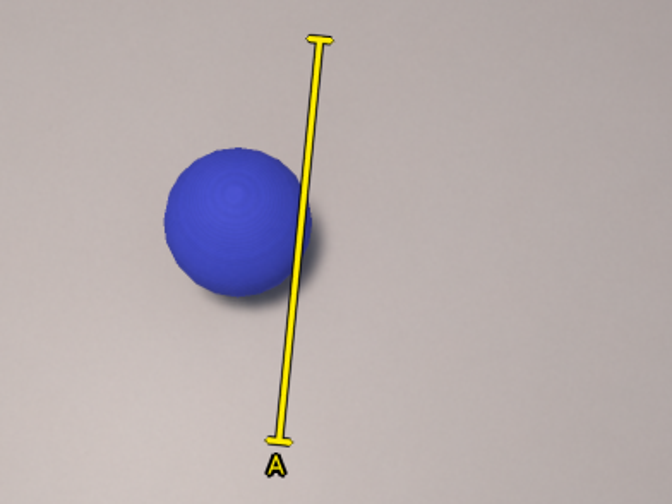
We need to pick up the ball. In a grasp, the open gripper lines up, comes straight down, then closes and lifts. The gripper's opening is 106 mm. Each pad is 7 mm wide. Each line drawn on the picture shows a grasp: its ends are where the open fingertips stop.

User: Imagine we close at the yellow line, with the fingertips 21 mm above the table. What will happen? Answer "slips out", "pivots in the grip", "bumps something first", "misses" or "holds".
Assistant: slips out
